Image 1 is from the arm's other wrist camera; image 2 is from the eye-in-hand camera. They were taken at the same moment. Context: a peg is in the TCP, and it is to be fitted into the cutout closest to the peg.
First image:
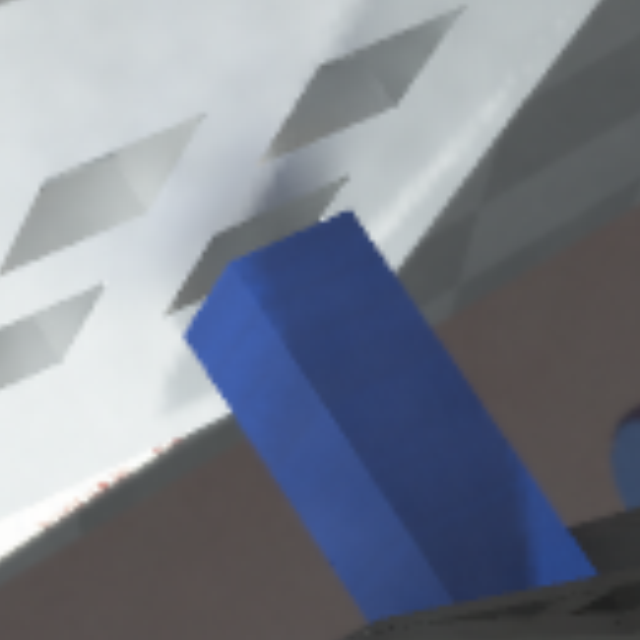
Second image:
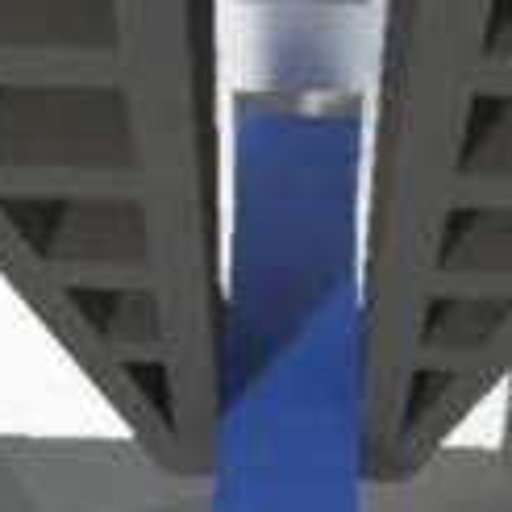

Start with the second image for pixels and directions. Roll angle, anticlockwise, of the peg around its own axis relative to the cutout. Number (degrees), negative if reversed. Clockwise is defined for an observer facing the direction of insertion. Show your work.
Across its tip, its midline runs from (237, 163) to (354, 166)
Matched to the cutout, that would run from (237, 163) to (354, 166)
So it's rolled about 0°
Answer: 0
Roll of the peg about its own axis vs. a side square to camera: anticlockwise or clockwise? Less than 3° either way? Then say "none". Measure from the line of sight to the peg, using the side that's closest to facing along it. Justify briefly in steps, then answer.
Across its tip, its midline runs from (237, 163) to (354, 166)
Square to the camera, that would run from (237, 163) to (354, 166)
So it's rolled about 0°
Answer: none
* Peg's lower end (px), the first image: (265, 272)
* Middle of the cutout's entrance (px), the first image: (254, 247)
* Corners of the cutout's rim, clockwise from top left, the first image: (213, 234), (349, 175), (291, 259), (161, 318)
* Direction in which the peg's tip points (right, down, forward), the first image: [-0.51, -0.83, 0.23]
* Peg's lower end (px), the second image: (295, 165)
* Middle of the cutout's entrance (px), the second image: (296, 148)
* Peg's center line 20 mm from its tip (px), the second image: (291, 311)
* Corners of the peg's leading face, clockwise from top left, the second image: (237, 113), (357, 116), (351, 214), (237, 212)
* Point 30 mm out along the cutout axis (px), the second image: (289, 374)
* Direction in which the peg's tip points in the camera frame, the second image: [0.05, -0.76, 0.65]
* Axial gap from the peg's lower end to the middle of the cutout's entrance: 1.8 mm
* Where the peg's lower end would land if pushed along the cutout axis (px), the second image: (296, 153)
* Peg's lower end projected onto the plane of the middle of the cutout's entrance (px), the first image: (251, 251)
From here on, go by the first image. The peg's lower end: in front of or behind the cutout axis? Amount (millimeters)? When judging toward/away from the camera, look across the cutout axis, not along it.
Behind, 0.4 mm
